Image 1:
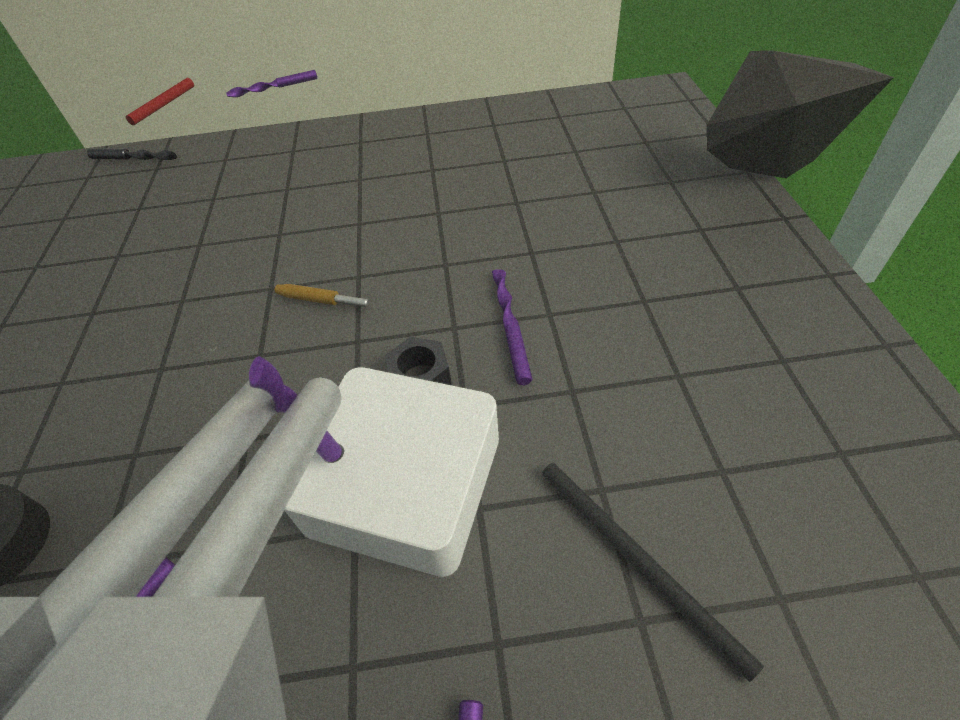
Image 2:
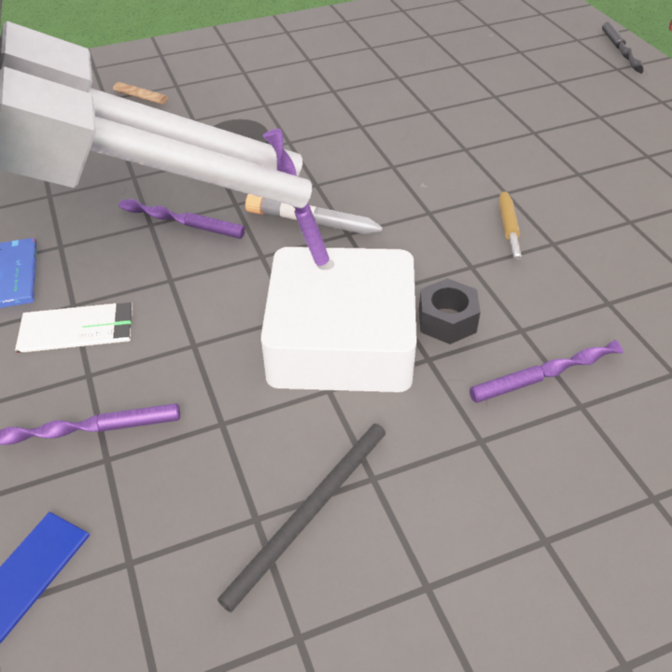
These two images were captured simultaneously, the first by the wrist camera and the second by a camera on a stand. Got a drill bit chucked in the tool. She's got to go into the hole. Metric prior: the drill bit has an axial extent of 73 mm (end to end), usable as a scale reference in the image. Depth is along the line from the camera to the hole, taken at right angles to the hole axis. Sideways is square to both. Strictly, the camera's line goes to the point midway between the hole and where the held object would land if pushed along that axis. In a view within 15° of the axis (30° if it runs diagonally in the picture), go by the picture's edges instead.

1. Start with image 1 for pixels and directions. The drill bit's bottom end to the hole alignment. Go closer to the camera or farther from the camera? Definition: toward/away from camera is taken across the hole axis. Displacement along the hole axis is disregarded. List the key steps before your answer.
Image 1: bottom at (331, 452), hole at (332, 452)
Image 2: bottom at (322, 260), hole at (325, 264)
Let g be the gap along the axis, d the offset away from image 1's camera, and s the offset to the right in image 1
s ≈ -0.2 mm
In image 1 it looks 0.3 mm out along the axis: 0.57 g + 0.82 d = 0.3
In image 2 it looks -1.4 mm across the axis (right is positive): 0.71 d + 0.71 s = -1.4
Solving: g = 3.1 mm, d = -1.8 mm
Answer: Farther

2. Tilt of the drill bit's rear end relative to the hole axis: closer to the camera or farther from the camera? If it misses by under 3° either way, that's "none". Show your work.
If it were straight, the drill bit would be seen about 35° from end-on
It's seen about 21° from end-on
Its rear end leans 35 - 21 = 14° closer to the camera, so its bottom points farther from the camera
Answer: Closer
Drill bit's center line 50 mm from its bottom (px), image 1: (287, 403)
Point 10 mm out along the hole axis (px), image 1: (325, 438)
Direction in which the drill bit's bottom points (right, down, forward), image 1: [0.00, 0.42, 0.91]
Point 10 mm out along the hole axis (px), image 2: (325, 247)
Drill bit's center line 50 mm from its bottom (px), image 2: (289, 178)
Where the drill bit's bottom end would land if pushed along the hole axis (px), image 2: (322, 266)
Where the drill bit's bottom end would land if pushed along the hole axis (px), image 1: (334, 456)
